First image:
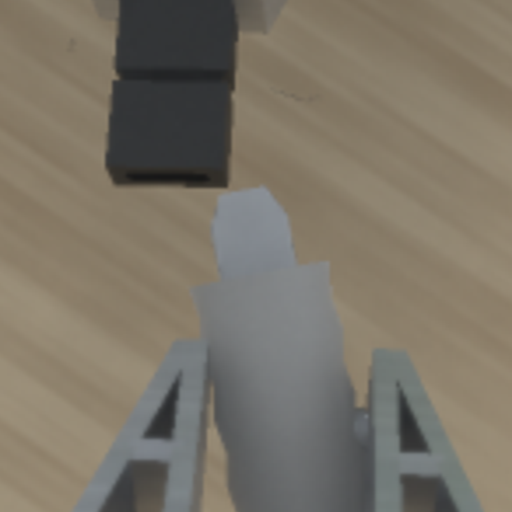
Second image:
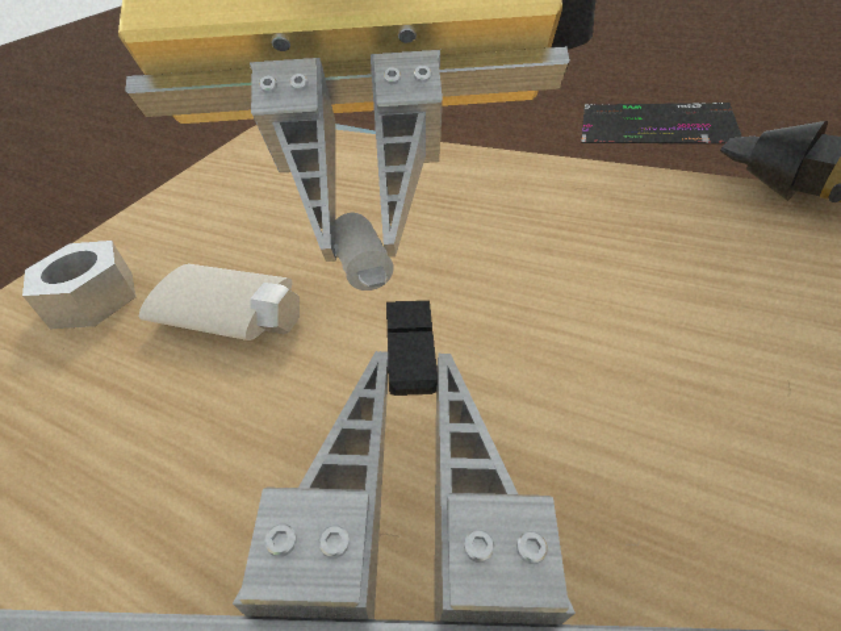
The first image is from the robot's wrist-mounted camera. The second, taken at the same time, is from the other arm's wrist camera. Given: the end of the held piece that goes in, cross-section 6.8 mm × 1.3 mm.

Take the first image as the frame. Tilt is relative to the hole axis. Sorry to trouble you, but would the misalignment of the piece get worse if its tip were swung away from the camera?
No

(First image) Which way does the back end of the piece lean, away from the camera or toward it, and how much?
Away from the camera, 15 degrees.

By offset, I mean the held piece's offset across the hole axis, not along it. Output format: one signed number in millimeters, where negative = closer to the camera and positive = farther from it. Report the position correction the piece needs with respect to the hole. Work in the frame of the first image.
6.2

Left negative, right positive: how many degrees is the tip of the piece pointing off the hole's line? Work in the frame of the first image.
-15°

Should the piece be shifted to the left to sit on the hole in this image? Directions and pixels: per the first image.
Yes

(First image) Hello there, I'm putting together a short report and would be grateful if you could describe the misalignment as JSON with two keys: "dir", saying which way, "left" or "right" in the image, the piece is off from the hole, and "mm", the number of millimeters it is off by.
{"dir": "right", "mm": 6.6}

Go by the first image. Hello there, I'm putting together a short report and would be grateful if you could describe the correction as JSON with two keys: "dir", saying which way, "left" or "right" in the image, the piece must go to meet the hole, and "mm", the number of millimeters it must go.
{"dir": "left", "mm": 6.6}
